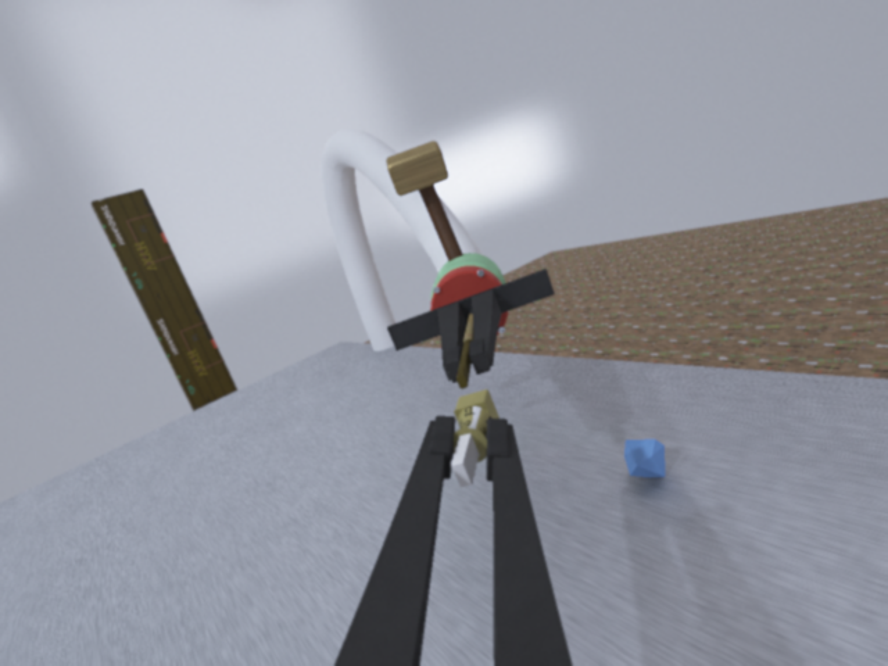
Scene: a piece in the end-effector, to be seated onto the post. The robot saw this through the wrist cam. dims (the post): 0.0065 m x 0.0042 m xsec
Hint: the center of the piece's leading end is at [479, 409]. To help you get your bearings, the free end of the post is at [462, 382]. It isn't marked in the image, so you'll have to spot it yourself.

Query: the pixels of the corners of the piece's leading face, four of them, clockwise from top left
[458, 396], [488, 388], [501, 421], [471, 429]
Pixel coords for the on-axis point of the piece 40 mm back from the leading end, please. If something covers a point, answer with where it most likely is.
[465, 462]
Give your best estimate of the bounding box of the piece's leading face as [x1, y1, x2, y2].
[458, 388, 501, 429]
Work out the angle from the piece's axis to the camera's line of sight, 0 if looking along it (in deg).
28 deg
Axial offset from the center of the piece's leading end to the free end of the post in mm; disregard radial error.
27.6 mm
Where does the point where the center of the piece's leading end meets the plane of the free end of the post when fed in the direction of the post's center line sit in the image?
[482, 383]
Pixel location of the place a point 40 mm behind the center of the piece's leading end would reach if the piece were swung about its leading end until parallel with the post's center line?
[475, 459]
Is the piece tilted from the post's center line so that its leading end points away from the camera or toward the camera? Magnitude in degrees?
toward, 3 deg
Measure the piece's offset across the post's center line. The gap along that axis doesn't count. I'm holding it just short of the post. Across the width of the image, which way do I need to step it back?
To the left.
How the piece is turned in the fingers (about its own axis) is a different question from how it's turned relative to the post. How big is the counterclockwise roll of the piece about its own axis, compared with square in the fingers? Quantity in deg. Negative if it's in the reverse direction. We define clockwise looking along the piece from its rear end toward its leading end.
22
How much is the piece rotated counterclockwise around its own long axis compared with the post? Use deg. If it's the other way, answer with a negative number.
0
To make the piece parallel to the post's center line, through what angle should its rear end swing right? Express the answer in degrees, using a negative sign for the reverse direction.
5
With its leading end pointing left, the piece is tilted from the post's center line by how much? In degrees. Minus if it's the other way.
-5
